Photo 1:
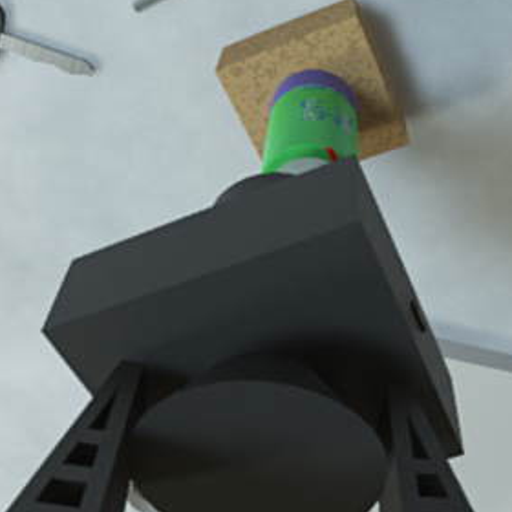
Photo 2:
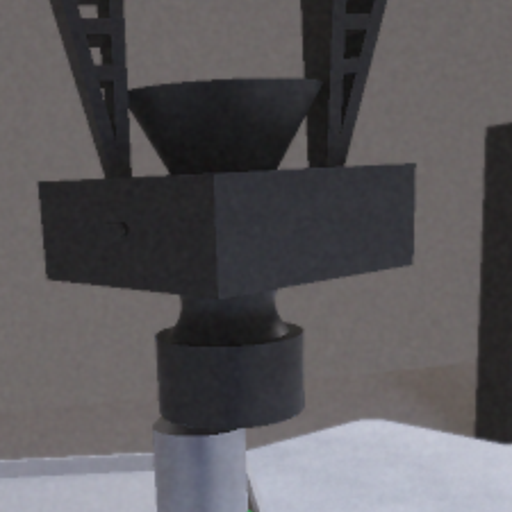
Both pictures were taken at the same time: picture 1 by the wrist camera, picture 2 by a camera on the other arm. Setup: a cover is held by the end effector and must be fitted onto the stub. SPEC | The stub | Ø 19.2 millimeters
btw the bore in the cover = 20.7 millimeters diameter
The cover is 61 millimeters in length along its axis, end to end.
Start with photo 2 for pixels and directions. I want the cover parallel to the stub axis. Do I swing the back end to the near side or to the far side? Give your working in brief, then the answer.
If it were straight, the cover would be seen about 77° from end-on
It's seen about 74° from end-on
Its back end leans 77 - 74 = 3° to the near side, so its leading end points to the far side
So: Far side
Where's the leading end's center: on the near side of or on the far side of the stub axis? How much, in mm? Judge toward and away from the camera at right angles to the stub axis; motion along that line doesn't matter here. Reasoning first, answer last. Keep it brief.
Photo 2: leading end at (231, 408), stub at (198, 414)
Photo 1: leading end at (277, 235), stub at (306, 248)
Let g be the gap along the axis, d the offset away from photo 2's camera, and s the offset to the right in photo 2
s ≈ 6.8 mm
In photo 2 it looks 0.9 mm out along the axis: 0.97 g + 0.24 d = 0.9
In photo 1 it looks -2.4 mm out along the axis: 0.59 g + 0.77 d - 0.23 s = -2.4
Solving: g = 1.5 mm, d = -2.2 mm
So: Near side, 2.2 mm
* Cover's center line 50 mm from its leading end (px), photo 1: (261, 420)
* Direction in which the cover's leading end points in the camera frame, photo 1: [0.04, -0.56, 0.83]
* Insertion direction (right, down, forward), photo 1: [0.05, -0.59, 0.81]
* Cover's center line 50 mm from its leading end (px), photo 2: (222, 149)
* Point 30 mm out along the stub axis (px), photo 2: (191, 266)
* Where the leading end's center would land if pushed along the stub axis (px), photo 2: (231, 416)
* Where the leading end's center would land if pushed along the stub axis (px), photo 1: (278, 230)
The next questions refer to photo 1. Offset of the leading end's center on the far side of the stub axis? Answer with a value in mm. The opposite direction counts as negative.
-3.9
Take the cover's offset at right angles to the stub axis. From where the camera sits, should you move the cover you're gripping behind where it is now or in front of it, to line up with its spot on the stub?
Behind
